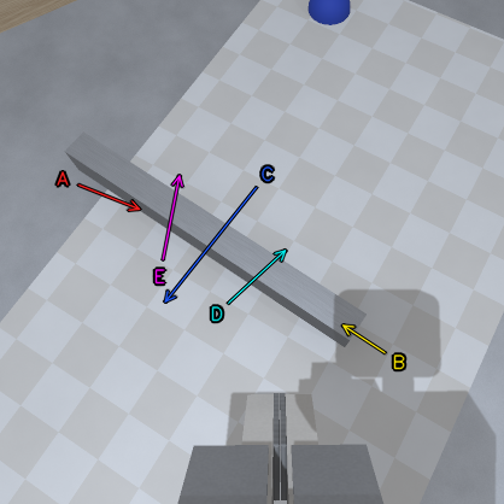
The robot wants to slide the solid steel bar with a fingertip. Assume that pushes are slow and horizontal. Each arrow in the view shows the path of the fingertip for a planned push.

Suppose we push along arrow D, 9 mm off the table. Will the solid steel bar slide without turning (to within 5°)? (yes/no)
no
